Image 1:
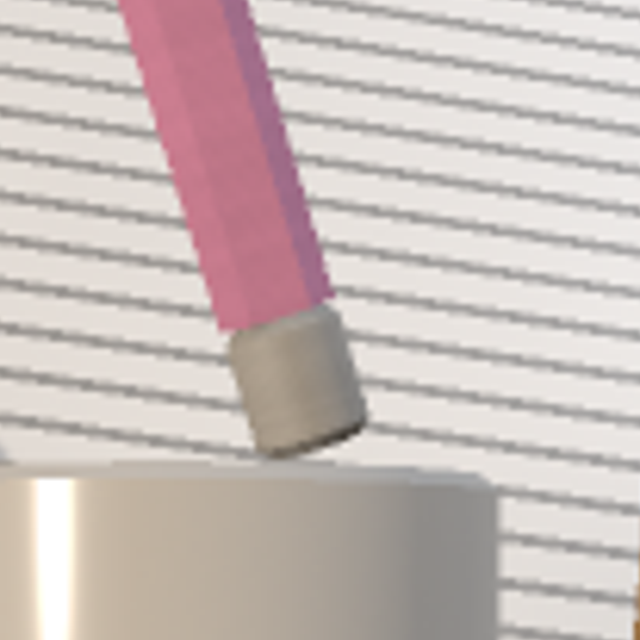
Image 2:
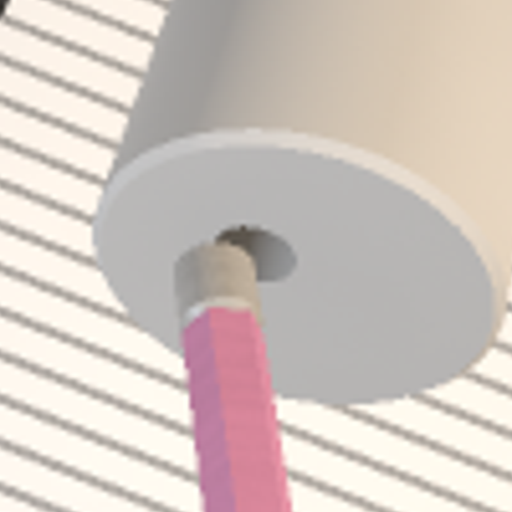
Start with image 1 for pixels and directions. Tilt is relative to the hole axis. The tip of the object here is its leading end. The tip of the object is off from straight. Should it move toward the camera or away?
toward
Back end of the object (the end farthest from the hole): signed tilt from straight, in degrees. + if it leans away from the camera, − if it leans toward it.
-9°
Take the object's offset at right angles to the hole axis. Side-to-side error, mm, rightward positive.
3.9 mm
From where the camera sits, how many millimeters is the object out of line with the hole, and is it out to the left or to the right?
3.9 mm, to the right
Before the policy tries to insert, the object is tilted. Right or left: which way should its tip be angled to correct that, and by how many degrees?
Left, 17 degrees
